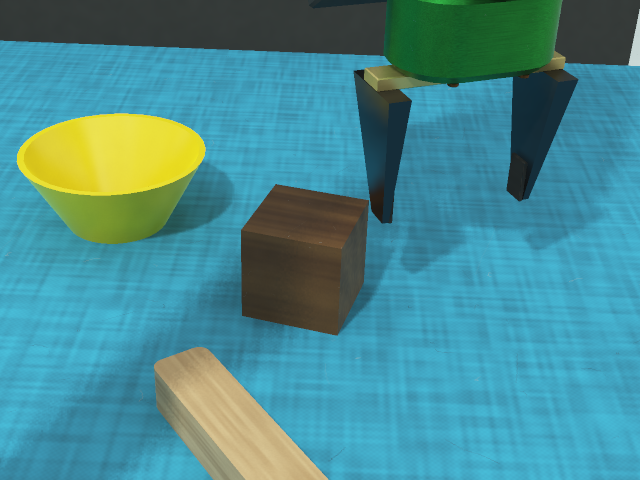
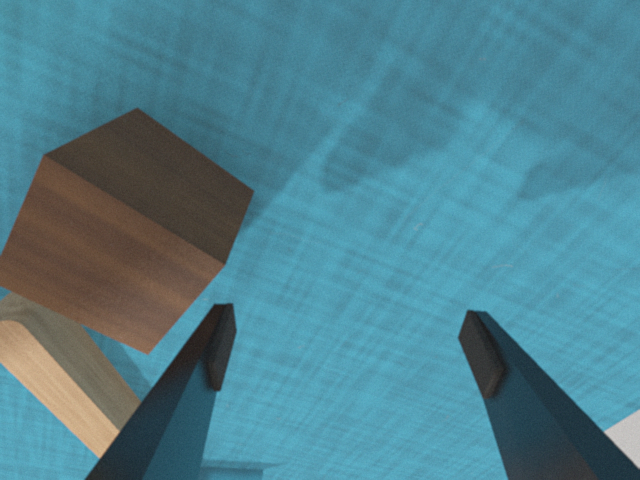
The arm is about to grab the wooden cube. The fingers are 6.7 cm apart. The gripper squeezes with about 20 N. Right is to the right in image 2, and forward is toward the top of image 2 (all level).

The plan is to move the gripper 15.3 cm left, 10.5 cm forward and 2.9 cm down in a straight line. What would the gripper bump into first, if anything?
The wooden cube
